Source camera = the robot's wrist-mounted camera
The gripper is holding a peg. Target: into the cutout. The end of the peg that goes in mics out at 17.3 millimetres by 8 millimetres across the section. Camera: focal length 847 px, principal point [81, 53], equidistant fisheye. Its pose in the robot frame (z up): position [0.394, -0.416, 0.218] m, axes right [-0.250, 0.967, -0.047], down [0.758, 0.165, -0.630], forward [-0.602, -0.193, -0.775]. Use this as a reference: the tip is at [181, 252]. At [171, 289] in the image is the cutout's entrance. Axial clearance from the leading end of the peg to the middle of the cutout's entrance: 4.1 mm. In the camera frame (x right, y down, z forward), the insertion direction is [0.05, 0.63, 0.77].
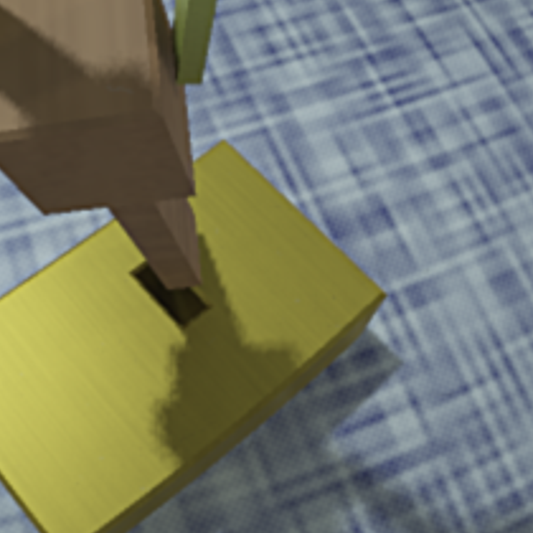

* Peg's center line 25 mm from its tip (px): [164, 221]
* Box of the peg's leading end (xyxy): [162, 215, 201, 289]
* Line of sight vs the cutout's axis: 23°
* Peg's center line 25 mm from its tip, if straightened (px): [188, 201]
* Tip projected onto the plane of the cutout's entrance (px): [181, 259]
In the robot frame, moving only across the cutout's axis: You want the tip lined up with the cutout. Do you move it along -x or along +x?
+x
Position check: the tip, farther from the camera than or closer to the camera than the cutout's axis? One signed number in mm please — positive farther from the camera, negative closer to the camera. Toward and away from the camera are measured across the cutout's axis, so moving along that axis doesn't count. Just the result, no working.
8.0
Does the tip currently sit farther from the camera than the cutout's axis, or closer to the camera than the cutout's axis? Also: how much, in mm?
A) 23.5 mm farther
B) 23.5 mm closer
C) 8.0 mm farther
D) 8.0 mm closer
C
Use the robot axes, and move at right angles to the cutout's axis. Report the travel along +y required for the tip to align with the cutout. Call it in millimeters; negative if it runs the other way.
-0.8
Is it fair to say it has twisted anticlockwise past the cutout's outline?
No
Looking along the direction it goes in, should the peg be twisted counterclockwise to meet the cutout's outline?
Yes.
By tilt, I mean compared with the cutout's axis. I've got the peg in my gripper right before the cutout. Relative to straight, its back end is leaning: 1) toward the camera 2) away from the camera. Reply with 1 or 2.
1
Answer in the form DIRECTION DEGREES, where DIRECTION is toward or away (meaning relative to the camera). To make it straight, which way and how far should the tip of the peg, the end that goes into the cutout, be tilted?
toward 12
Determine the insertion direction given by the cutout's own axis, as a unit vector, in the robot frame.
[0.00, 0.00, -1.00]
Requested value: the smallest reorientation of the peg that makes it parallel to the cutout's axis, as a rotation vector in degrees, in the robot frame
[-10, -12, 0]
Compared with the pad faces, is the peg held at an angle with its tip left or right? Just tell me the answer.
Right
